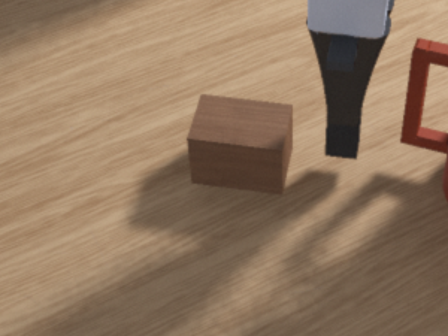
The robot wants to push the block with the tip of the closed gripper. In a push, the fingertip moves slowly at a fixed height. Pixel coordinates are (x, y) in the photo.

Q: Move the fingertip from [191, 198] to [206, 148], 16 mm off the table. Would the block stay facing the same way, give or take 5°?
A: No.

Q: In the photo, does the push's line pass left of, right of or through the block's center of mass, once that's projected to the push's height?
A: Left of it

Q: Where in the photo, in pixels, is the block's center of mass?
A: [241, 144]

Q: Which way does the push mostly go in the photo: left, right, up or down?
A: up
